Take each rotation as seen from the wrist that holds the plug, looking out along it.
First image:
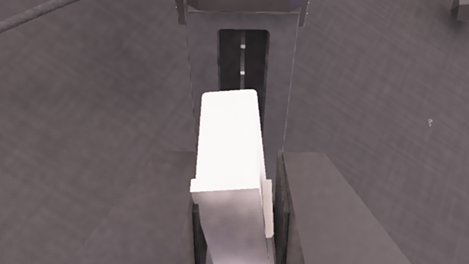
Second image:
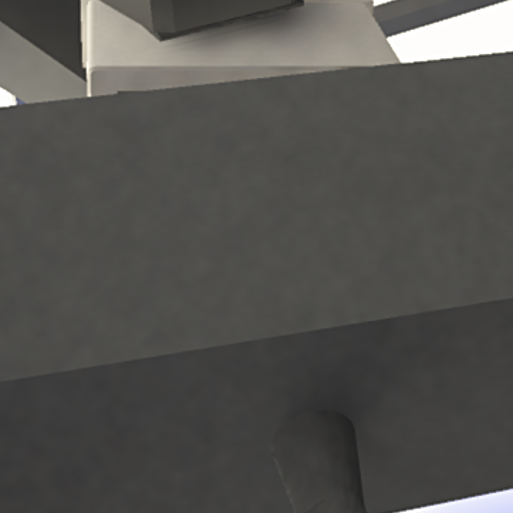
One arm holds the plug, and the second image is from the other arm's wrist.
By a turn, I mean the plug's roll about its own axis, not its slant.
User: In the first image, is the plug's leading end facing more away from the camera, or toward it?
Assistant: Away
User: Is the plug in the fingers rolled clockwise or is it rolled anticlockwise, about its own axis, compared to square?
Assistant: Anticlockwise
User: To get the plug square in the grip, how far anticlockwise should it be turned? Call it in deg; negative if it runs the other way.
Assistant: -6
